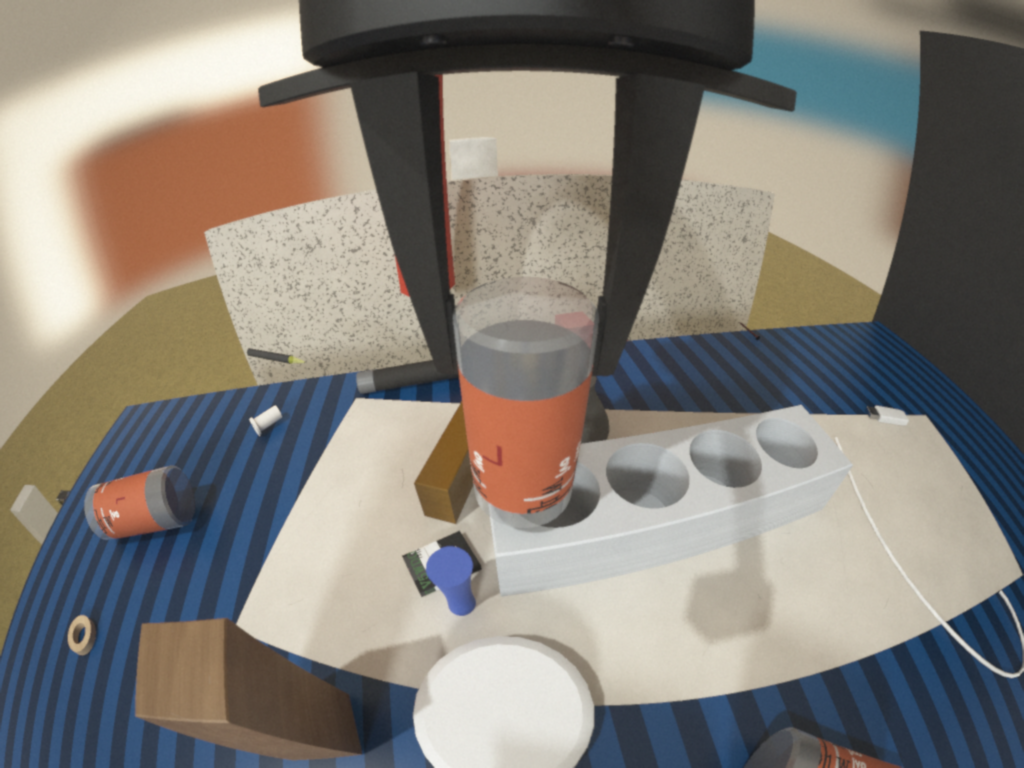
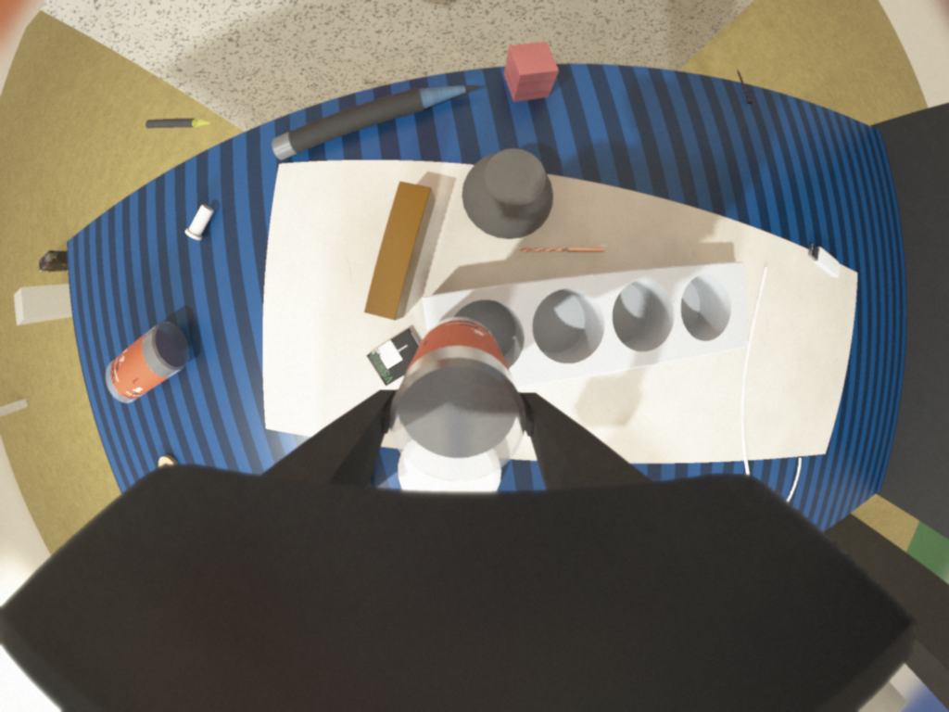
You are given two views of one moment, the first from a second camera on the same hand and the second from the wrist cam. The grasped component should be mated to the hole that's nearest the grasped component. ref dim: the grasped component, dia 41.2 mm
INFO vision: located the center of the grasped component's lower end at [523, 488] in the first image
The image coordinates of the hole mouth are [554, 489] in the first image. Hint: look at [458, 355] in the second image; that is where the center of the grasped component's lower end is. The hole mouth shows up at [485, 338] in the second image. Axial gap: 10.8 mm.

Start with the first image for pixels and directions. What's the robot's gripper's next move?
Swing the grasped component's back end 4 degrees away from the camera, pivoting on its leading end. Move the grasped component 13.9 mm right and 8.5 mm away from the camera. Then push it straight in.
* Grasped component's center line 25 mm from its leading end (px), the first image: [523, 451]
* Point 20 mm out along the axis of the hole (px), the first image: [556, 460]
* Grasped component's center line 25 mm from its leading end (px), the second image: [458, 368]
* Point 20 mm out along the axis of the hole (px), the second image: [487, 343]
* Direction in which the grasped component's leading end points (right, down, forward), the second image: [-0.04, -0.24, 0.97]
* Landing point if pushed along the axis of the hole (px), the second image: [459, 352]
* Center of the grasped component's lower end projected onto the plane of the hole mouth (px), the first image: [523, 503]
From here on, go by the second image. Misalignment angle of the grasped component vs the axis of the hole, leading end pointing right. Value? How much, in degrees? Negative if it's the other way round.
-1
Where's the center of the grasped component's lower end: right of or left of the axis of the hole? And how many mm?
14.4 mm left
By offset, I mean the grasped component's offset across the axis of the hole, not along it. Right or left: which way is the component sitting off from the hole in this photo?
left
